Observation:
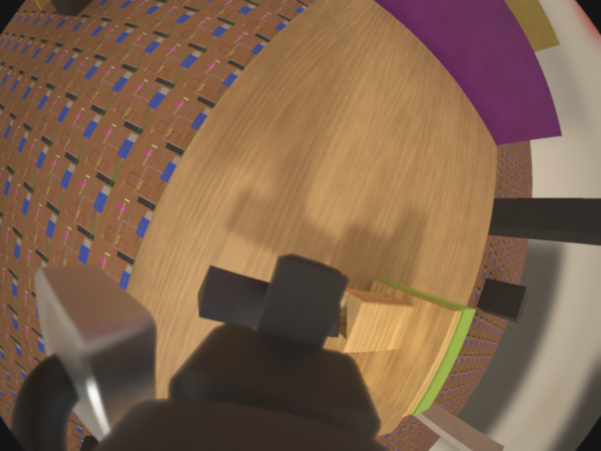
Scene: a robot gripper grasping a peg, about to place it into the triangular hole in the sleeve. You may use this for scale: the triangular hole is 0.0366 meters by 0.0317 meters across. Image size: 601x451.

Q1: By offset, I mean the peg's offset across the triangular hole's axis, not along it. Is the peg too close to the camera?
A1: Yes.

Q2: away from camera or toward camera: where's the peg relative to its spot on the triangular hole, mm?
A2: toward camera, 2.2 mm

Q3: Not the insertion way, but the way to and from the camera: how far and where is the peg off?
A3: 2.2 mm too close to the camera

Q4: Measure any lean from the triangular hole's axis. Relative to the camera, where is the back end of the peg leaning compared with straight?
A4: Toward the camera

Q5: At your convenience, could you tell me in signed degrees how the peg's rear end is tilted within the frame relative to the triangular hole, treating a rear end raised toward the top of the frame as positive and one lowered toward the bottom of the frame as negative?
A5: +2°

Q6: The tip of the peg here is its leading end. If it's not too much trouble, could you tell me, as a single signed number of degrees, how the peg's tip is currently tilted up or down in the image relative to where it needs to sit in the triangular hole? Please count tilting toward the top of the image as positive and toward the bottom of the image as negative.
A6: -2°

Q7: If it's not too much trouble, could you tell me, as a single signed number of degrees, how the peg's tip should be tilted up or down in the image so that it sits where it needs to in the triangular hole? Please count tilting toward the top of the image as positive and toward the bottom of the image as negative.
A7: +2°
